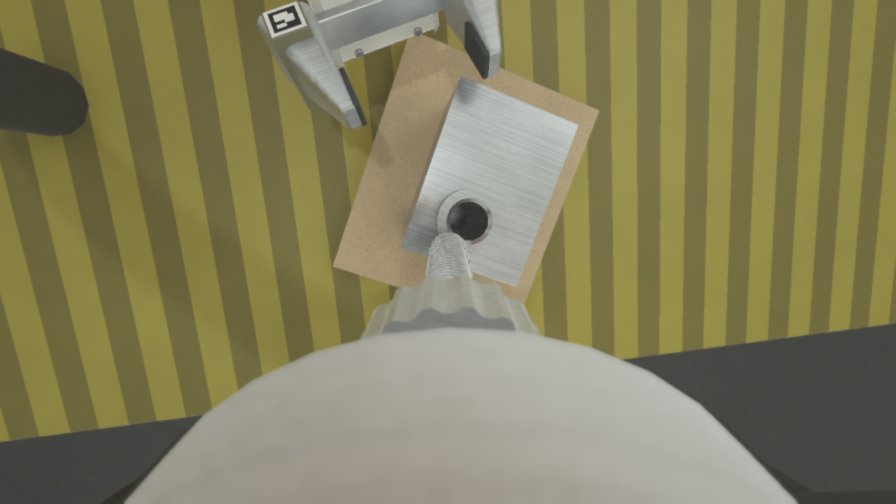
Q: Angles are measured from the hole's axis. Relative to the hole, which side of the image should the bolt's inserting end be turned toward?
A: Left
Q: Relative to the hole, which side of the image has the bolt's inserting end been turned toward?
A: Right
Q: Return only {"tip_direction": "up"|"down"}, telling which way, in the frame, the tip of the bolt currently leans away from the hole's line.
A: {"tip_direction": "up"}
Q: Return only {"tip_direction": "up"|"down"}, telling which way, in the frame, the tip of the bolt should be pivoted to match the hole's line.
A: {"tip_direction": "down"}
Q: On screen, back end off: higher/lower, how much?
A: Lower, 7.1°
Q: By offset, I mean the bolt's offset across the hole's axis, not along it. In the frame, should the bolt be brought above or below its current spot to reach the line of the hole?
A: Above
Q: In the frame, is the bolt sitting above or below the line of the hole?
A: Below
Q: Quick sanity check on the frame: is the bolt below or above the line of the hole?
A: Below
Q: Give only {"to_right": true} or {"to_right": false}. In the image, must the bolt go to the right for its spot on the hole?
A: {"to_right": true}
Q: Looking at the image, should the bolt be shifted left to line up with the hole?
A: No
